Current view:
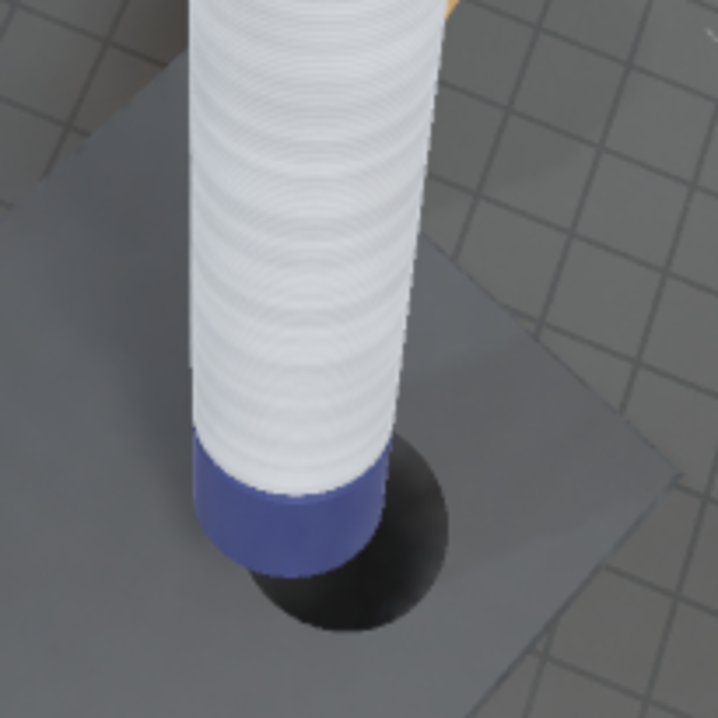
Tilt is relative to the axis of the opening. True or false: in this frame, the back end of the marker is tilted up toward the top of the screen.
True

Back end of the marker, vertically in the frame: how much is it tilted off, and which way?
20°, up

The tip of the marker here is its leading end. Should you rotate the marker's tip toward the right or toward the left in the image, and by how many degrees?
Toward the left, 6°

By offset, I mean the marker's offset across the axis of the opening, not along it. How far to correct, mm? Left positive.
-4.4 mm
